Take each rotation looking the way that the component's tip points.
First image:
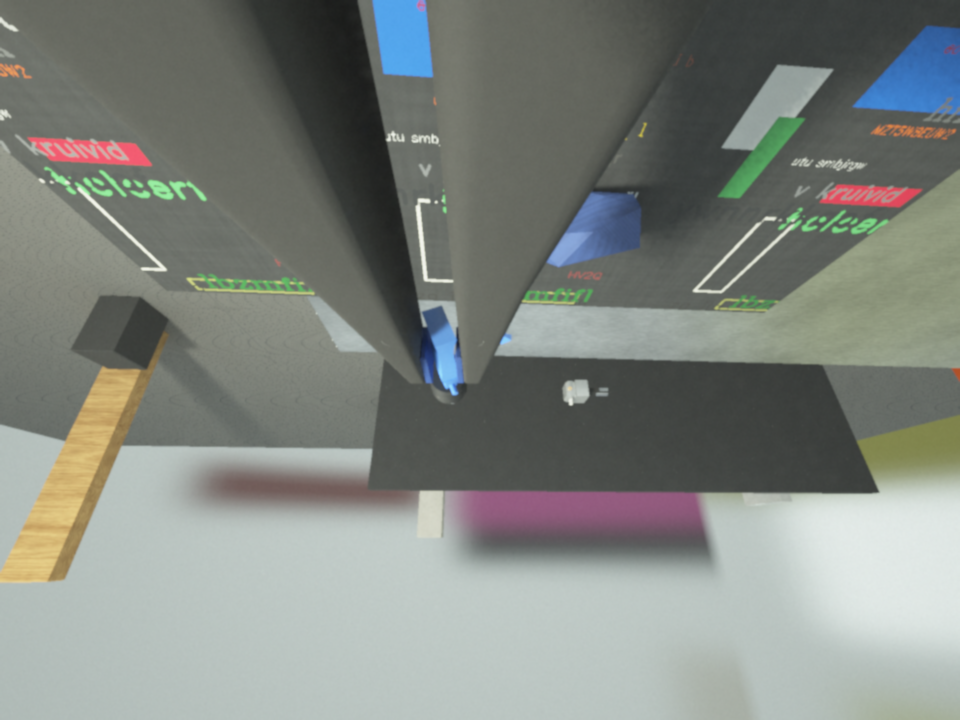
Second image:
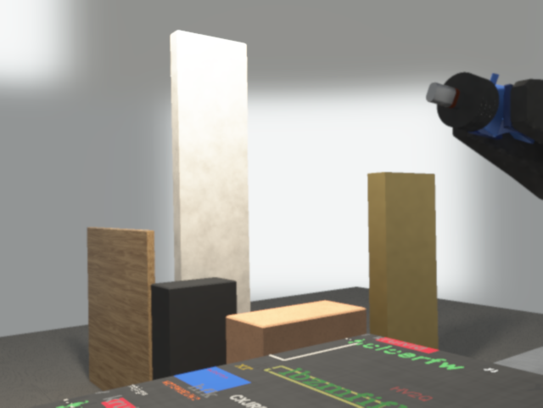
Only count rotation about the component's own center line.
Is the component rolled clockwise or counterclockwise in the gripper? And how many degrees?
21° counterclockwise
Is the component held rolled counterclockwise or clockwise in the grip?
counterclockwise
